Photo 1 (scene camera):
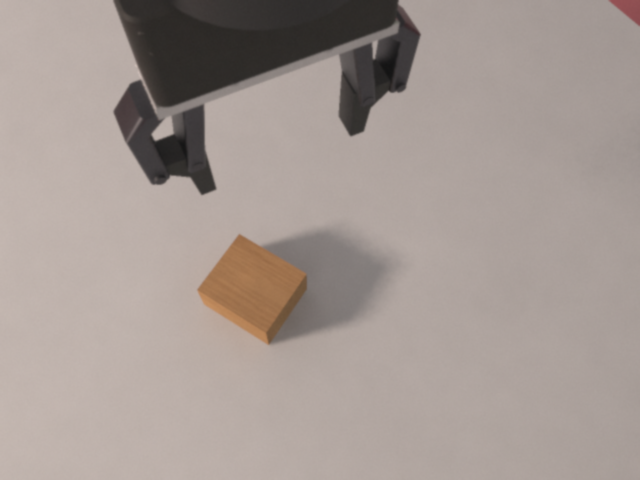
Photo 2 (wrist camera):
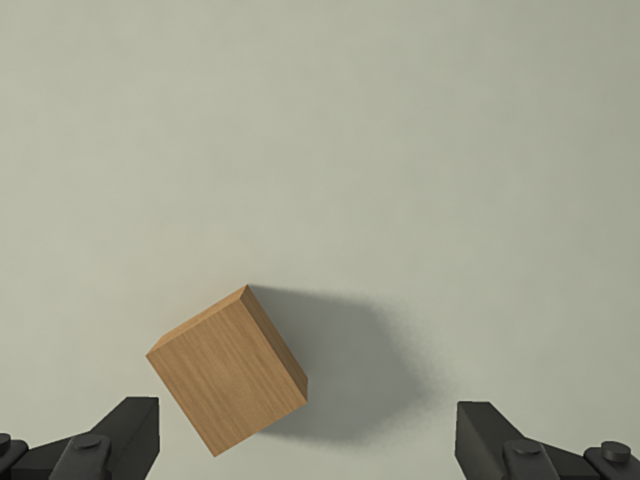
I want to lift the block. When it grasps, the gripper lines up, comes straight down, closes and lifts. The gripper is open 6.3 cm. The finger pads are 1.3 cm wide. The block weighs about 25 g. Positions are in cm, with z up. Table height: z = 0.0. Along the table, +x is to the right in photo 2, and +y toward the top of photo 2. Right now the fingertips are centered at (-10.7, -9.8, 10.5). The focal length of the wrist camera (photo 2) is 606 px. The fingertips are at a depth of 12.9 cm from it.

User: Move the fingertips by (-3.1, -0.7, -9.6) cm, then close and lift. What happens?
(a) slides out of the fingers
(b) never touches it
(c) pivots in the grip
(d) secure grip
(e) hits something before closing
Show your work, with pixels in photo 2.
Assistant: Open fingertips: (140, 330) and (311, 333)
Their height above the table: 0.9 cm
Way in: clear.
The fingers overlap it by 1.5 cm from their tips.
Width at the pads: 4.6 cm
Once gripped, the pads press on it about 15° from head-on.
Weight: about 25 g
Center of mass: (231, 367), 1.3 cm horizontally from the middle of where it's gripped
The pads can hold that.
Answer: d
